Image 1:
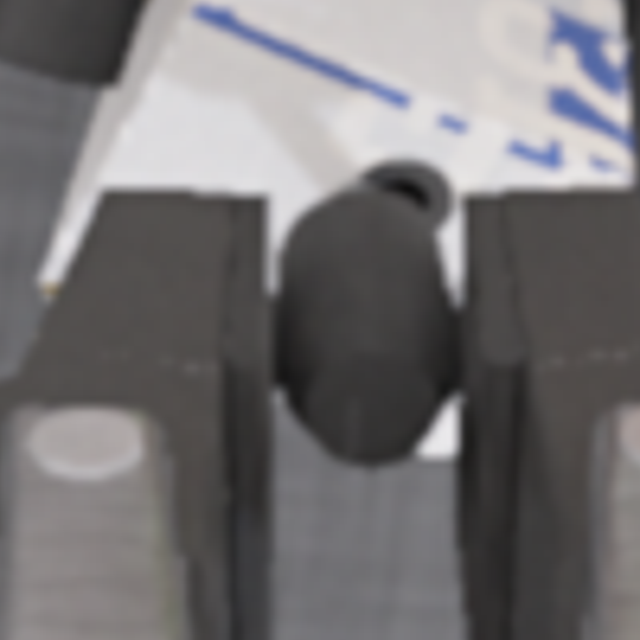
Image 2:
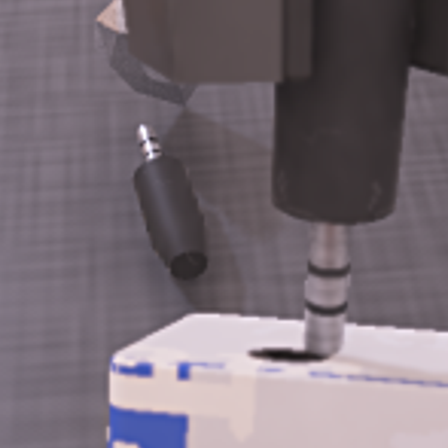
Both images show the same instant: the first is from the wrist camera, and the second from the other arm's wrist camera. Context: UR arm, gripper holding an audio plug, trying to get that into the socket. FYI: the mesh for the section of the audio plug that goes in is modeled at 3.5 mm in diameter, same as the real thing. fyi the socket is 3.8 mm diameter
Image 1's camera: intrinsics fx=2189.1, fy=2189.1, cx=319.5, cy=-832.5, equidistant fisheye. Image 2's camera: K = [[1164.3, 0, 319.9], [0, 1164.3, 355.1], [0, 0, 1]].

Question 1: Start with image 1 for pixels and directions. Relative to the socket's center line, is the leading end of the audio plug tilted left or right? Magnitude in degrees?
left, 4°

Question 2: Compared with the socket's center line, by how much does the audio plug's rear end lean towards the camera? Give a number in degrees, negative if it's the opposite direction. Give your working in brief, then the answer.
If it were straight, the audio plug would be seen about 36° from end-on
It's seen about 17° from end-on
Its rear end leans 36 - 17 = 19° towards the camera, so its leading end points away from the camera
Final answer: 19

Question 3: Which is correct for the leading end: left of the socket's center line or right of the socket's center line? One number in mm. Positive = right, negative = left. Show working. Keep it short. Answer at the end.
Leading end at (355, 201), socket at (403, 199)
Gap along the axis ≈ 0.5 mm
Pushed straight in, it lands at (355, 197)
Its miss has a component of 47.2 px left
Scale that way ≈ 15.14 px/mm
Offset = 47.2 / 15.14 = 3.1 mm
Final answer: -3.1
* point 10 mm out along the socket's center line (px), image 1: (394, 288)
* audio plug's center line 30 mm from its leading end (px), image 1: (367, 358)
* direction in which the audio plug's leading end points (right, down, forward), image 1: [-0.01, 0.18, 0.98]
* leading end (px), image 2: (323, 350)
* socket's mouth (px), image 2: (288, 355)
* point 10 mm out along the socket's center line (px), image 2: (294, 239)
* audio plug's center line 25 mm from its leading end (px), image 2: (342, 65)
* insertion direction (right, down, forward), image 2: [-0.06, 0.98, 0.18]
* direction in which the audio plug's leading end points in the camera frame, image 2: [-0.06, 0.87, 0.49]
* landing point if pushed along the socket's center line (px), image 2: (322, 355)
